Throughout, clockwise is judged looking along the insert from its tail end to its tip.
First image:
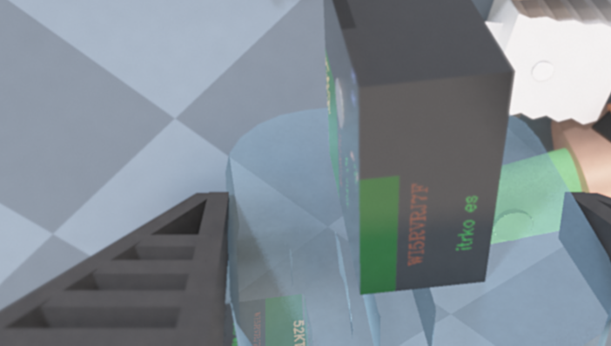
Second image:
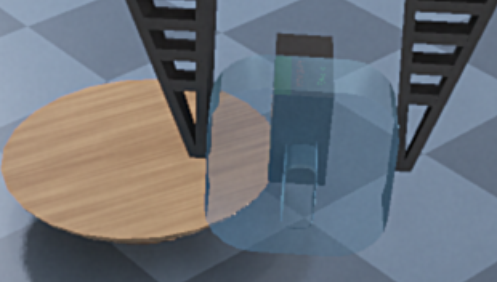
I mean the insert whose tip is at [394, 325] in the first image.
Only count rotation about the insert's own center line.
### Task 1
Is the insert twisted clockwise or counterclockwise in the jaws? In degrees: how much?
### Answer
3 degrees counterclockwise
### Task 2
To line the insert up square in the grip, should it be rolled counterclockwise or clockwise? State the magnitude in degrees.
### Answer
3 degrees clockwise
